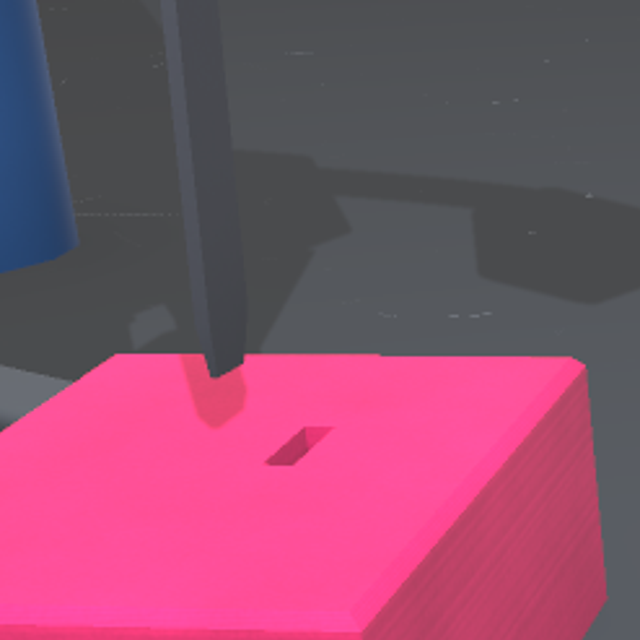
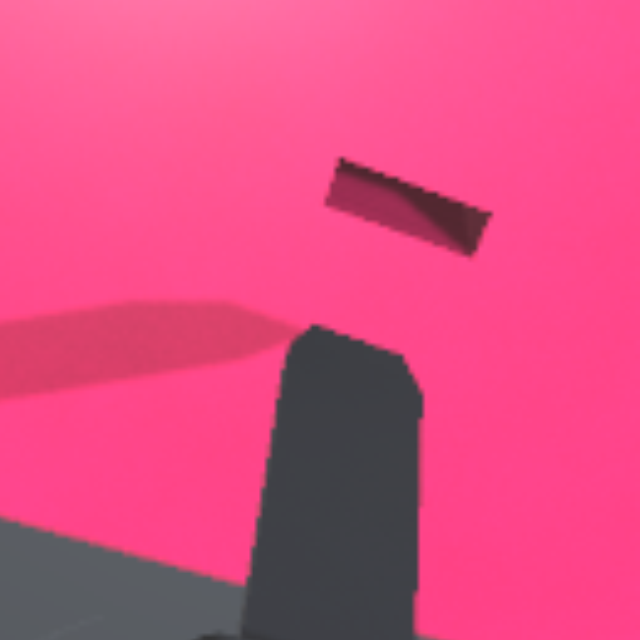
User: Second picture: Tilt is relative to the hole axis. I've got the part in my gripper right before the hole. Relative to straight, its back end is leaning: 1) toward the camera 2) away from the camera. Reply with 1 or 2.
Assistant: 1
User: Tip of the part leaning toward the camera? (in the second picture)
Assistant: No
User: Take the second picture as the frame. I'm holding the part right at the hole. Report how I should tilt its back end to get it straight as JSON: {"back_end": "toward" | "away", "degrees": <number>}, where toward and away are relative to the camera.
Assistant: {"back_end": "away", "degrees": 3.2}
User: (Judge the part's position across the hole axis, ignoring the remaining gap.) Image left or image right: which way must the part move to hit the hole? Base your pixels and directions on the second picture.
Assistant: Image right
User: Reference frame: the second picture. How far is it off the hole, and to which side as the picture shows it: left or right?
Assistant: 6.9 mm to the left
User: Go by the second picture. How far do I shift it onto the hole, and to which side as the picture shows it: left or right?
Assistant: 6.9 mm to the right
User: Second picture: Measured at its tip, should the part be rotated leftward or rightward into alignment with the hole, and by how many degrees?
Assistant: Leftward, 4.3°
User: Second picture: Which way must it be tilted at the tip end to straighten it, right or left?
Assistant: left
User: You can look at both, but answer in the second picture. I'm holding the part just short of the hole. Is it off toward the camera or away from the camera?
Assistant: It's off away from the camera.
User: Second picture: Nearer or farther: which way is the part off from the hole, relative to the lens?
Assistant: Farther
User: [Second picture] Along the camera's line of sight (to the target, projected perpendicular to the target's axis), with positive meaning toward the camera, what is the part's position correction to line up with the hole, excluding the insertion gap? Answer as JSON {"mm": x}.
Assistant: {"mm": 7.9}
